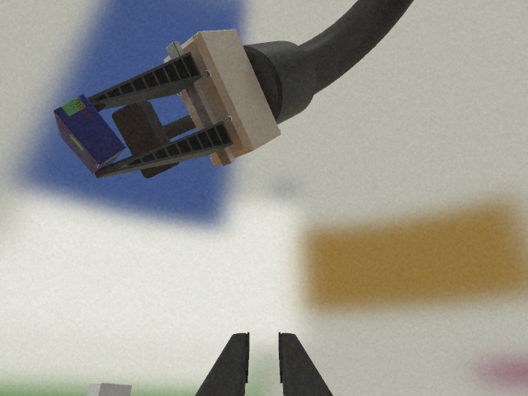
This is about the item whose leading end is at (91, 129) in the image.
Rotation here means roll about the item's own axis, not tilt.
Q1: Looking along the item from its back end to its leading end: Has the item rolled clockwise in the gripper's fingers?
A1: yes
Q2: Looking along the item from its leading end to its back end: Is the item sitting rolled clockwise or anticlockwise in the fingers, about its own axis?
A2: anticlockwise
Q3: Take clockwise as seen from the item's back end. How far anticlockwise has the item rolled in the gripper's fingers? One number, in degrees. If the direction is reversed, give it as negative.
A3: -11
